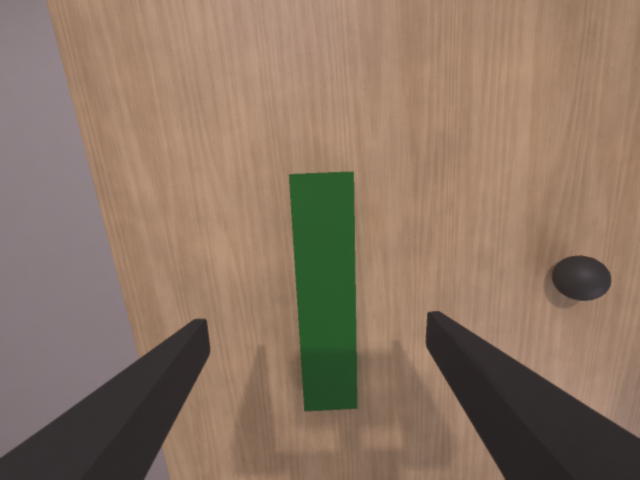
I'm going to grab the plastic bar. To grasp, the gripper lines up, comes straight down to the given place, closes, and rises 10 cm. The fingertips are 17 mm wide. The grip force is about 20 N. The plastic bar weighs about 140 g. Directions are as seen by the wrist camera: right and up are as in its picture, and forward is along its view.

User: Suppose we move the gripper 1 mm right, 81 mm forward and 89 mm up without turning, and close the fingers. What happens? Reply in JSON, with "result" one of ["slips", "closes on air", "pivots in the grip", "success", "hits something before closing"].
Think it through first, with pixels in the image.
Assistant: Open fingertips: (253, 170) and (386, 167)
Their height above the table: 3 mm
Way in: clear.
The fingers overlap it by 18 mm from their tips.
Width at the pads: 41 mm
Once gripped, the pads press on it head-on.
Weight: about 140 g
Center of mass: (326, 297), 90 mm horizontally from the middle of where it's gripped
The pads can hold that.
Answer: {"result": "success"}
